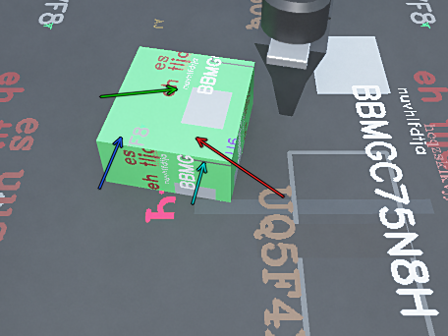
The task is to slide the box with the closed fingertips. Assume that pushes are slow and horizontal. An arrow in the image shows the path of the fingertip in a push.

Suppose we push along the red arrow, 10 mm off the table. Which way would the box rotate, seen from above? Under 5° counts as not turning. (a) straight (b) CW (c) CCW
a
